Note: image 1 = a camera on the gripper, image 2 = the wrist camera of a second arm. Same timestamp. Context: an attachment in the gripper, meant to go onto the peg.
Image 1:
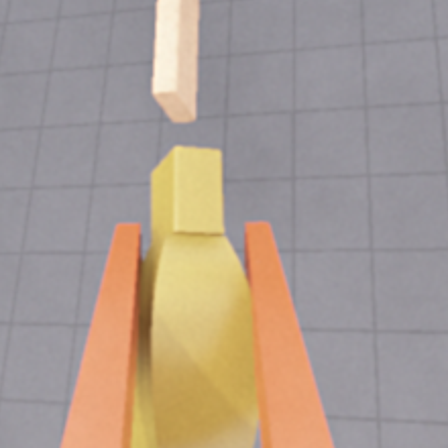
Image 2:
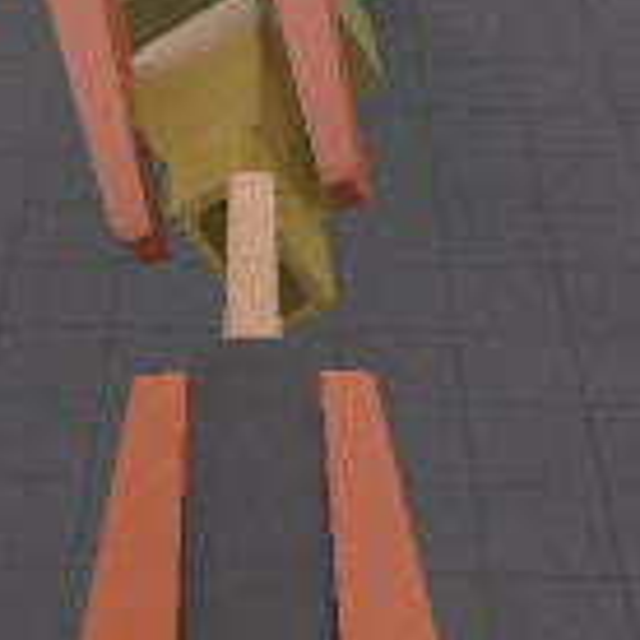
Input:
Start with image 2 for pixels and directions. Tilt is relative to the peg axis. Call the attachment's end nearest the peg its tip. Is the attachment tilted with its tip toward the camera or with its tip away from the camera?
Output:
It's tilted 5° with its tip toward the camera.
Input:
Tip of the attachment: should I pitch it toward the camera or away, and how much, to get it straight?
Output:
Away, 5°
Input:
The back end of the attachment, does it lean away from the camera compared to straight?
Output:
Yes
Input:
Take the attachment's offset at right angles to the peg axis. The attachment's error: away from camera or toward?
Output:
Away from the camera.
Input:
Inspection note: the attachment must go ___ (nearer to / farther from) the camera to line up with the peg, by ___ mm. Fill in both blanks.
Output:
Nearer to, 8 mm
